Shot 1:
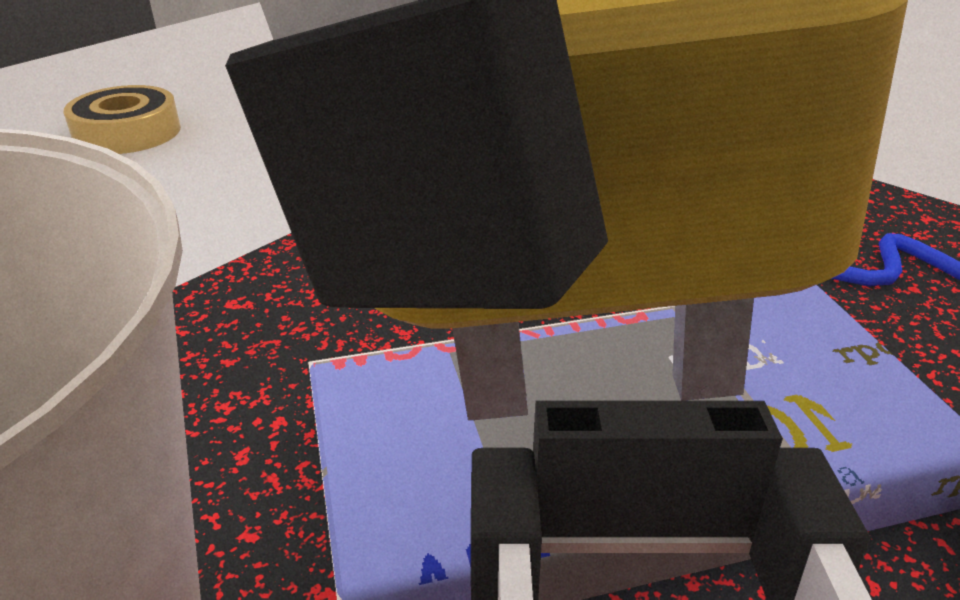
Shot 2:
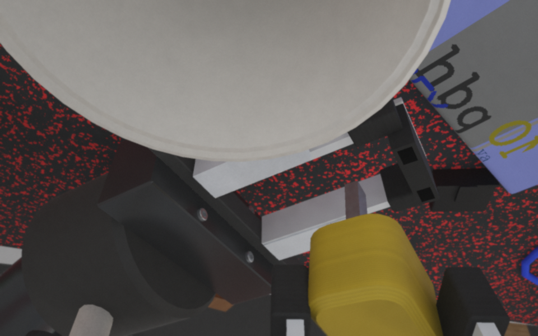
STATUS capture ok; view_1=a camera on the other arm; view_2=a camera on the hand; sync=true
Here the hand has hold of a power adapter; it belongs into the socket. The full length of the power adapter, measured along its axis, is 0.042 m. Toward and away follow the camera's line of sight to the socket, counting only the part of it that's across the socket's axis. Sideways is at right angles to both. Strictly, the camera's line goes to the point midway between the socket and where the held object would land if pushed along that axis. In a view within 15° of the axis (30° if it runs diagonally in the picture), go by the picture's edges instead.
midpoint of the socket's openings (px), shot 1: [655, 419]
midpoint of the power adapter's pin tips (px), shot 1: [601, 398]
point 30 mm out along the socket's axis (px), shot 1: [688, 219]
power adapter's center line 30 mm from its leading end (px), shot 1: [593, 129]
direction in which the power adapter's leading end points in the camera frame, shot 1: [0.11, 0.82, 0.57]
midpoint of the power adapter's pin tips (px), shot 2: [369, 211]
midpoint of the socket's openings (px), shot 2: [417, 176]
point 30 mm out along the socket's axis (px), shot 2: [439, 253]
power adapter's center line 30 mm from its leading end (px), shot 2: [377, 298]
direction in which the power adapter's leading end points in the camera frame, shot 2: [0.11, -0.66, 0.74]
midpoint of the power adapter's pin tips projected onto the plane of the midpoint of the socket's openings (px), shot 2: [362, 171]
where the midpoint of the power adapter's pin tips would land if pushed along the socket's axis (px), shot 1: [589, 507]
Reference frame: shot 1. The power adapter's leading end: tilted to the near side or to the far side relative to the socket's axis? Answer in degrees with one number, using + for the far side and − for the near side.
+3
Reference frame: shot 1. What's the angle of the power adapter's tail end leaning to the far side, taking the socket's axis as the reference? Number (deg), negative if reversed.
-3
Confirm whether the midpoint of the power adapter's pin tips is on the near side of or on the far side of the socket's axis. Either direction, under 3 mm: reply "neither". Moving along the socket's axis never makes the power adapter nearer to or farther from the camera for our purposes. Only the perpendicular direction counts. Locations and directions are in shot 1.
near side
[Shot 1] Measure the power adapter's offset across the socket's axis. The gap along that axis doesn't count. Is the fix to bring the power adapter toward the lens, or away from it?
Away from the lens, 18 mm.
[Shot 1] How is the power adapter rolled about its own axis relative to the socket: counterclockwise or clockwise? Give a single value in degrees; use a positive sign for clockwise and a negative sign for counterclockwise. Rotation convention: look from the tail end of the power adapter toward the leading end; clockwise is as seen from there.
-1
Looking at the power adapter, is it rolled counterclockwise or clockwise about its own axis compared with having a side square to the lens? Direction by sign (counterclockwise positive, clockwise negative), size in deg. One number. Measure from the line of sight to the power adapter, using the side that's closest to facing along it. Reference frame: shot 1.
+7
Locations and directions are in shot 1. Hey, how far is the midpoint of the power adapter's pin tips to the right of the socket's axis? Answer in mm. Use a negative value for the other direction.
-6
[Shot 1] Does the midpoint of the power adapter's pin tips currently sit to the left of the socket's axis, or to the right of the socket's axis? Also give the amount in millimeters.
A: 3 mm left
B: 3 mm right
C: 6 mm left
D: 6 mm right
C
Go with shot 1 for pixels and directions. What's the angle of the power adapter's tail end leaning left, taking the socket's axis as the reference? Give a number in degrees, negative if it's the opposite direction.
+6
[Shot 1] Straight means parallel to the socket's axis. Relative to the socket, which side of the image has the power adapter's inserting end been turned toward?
Right
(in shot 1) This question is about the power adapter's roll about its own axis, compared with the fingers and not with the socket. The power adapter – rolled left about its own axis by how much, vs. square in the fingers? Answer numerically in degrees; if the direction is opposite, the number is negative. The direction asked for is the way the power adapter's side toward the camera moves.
-29
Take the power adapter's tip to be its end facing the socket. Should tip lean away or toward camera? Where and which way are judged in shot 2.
toward
